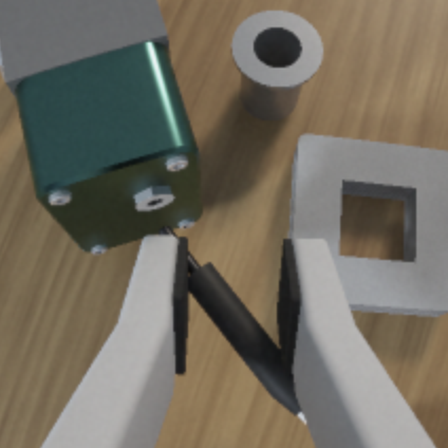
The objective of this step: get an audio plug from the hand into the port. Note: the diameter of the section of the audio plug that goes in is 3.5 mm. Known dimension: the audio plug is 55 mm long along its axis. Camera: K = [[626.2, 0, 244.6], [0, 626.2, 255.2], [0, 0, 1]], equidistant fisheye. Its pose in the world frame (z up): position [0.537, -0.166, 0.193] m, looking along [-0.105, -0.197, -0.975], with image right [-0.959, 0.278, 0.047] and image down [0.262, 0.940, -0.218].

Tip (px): x=162, y=228
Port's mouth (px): x=155, y=202
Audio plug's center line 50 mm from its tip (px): x=290, y=391
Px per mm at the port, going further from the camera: 1.3
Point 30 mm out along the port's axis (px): x=189, y=318
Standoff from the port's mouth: 6.7 mm
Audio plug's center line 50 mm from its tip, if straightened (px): x=222, y=427
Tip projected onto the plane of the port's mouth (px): x=155, y=203
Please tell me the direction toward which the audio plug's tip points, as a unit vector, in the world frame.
[0.37, -0.93, -0.01]
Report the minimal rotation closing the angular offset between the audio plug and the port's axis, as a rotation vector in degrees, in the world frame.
[0, 0, -21]
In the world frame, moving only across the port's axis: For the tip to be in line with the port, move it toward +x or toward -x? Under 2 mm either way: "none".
none
